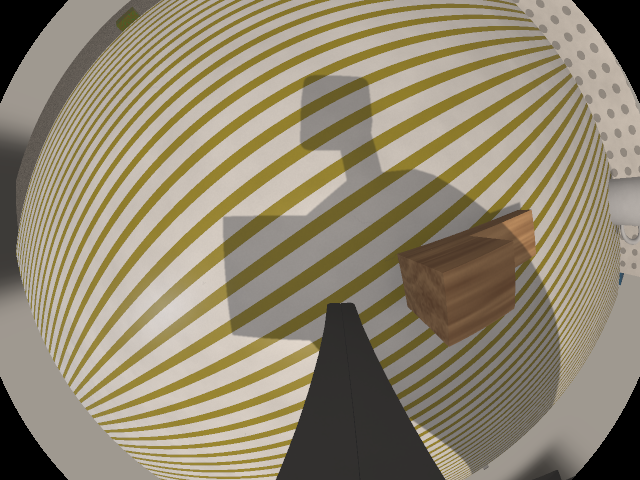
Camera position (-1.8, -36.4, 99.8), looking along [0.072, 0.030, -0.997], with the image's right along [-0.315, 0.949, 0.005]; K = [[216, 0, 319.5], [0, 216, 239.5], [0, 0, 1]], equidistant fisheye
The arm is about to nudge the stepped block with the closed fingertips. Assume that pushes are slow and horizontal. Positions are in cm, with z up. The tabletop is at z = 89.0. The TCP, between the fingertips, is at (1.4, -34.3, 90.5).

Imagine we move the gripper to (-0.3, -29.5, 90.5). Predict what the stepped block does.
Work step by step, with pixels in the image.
The push goes from (340, 305) to (438, 298).
In the image, it goes mostly right.
The center of mass is at (474, 266).
The push's line passes below the center of mass.
Pushing right, below the center of mass, turns it counterclockwise.
Answer: It slides, and turns counterclockwise by about 15° (seen from above).
